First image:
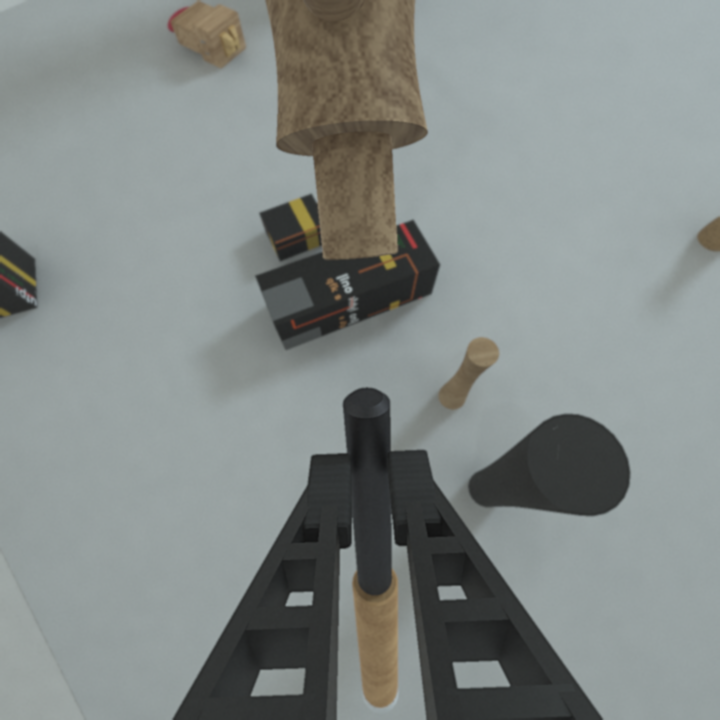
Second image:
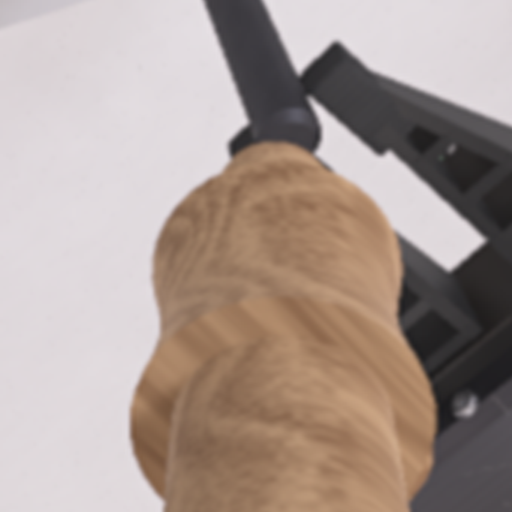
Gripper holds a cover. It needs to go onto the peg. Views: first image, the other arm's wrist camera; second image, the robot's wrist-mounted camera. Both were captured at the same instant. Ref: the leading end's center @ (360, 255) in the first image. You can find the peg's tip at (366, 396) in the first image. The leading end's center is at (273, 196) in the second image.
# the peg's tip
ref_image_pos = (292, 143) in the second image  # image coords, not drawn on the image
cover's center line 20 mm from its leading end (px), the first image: (351, 141)
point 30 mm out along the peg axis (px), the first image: (359, 247)
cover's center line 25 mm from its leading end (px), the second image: (277, 299)
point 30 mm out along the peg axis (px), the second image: (344, 268)
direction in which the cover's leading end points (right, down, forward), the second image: [-0.01, -0.50, 0.86]
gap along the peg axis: 25 mm
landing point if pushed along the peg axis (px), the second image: (236, 95)
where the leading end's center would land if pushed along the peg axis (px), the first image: (365, 365)
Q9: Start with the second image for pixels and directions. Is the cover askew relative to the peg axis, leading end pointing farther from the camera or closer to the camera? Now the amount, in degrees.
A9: 12.1 deg farther
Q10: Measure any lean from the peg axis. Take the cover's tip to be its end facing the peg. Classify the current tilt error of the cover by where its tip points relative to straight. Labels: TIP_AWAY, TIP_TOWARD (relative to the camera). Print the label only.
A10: TIP_AWAY
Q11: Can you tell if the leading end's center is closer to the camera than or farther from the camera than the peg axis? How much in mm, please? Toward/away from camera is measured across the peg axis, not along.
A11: 11 mm closer
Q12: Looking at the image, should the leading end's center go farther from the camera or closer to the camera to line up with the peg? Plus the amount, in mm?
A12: 11 mm farther
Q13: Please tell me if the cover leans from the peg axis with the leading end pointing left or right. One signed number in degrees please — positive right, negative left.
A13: 7.4
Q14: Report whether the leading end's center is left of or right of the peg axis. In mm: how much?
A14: 5 mm left
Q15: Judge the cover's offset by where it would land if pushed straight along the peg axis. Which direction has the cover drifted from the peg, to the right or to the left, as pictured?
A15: It has drifted to the left.
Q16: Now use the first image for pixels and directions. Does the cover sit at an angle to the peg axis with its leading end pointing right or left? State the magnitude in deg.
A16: 1.7 deg right
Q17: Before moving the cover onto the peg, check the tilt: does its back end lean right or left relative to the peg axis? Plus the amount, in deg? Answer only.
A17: 1.7 deg left
